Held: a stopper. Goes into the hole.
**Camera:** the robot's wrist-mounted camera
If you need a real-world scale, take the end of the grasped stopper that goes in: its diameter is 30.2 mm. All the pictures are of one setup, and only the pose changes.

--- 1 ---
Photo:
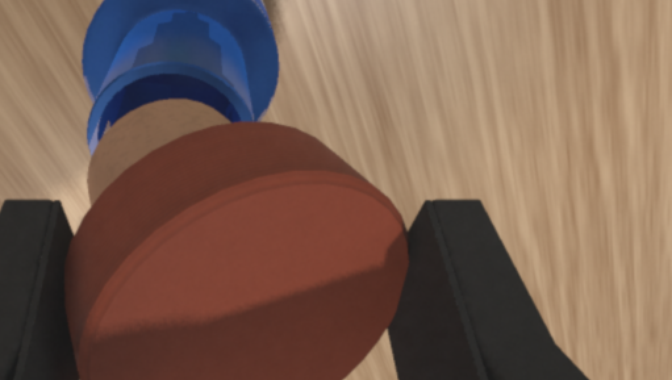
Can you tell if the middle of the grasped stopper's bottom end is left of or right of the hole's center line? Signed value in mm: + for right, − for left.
0.0
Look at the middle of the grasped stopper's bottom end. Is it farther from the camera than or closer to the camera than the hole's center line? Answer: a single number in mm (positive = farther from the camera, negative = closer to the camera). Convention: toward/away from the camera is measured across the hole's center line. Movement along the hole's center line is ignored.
-3.8
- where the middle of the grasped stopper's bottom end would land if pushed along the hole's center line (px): (173, 127)
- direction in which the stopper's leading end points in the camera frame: [-0.36, -0.50, 0.78]

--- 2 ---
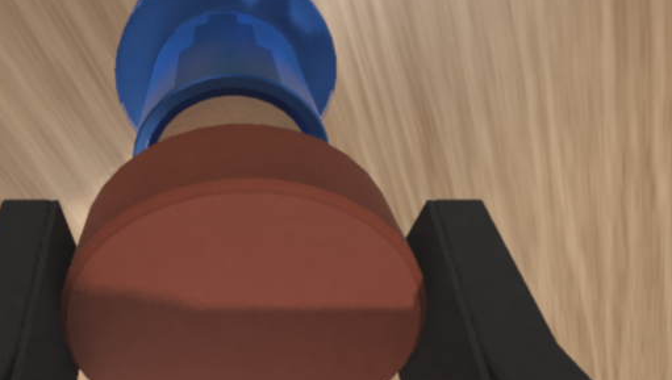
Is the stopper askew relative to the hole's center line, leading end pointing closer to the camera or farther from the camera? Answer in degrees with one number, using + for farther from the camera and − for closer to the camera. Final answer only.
0
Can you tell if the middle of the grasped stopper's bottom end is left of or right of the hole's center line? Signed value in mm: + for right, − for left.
0.0
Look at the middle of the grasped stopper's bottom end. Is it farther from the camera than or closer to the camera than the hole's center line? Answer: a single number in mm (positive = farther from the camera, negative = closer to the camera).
0.0
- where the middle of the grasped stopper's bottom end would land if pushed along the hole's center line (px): (231, 168)
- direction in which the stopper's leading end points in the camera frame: [0.00, -0.54, 0.84]

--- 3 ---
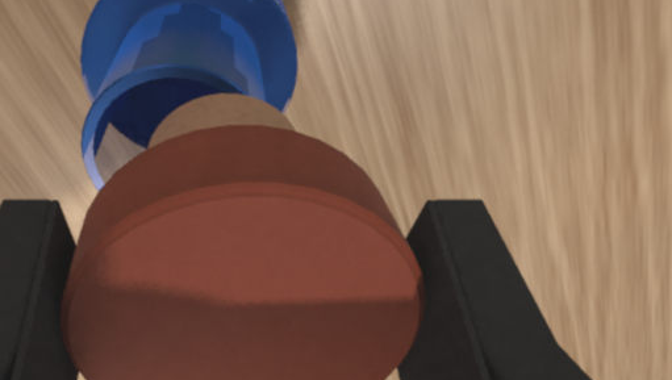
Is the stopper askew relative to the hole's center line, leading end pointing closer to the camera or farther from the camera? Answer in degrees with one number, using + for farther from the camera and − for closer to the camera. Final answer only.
0
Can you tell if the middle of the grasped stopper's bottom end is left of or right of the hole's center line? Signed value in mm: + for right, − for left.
8.7
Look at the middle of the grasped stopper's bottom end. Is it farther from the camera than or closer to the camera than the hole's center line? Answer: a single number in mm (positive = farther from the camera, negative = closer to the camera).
-0.9
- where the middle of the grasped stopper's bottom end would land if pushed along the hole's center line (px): (224, 155)
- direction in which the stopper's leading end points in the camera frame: [-0.04, -0.56, 0.83]

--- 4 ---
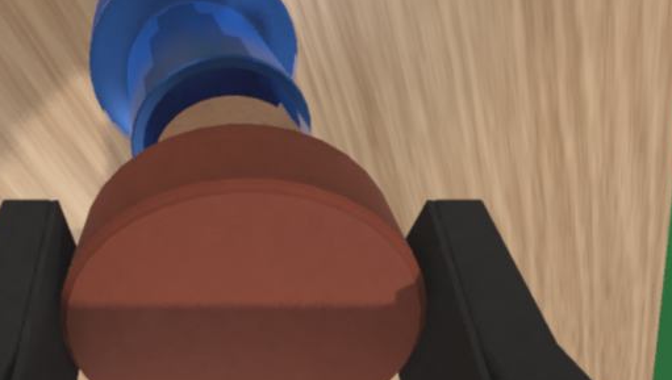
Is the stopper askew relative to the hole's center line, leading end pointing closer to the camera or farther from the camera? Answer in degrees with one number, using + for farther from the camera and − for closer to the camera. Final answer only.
3
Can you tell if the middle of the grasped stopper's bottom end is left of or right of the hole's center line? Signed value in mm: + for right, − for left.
-0.1
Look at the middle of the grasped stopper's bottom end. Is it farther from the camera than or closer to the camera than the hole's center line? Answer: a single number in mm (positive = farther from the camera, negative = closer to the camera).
0.0
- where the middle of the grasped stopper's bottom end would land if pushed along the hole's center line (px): (222, 144)
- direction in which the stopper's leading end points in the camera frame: [0.00, -0.54, 0.84]
